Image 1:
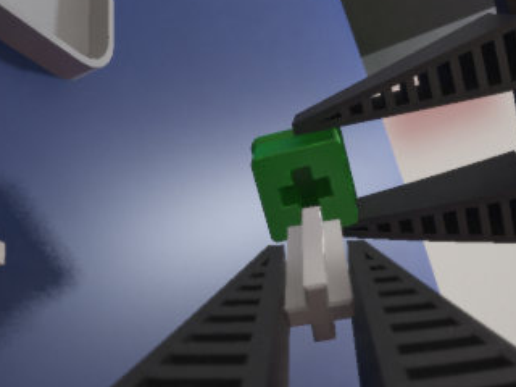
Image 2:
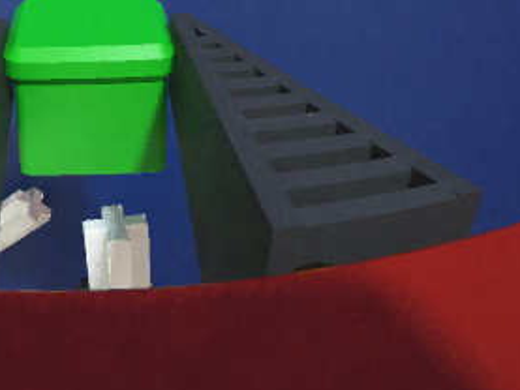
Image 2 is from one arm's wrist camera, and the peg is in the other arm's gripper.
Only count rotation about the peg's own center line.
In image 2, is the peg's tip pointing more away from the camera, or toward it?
Toward
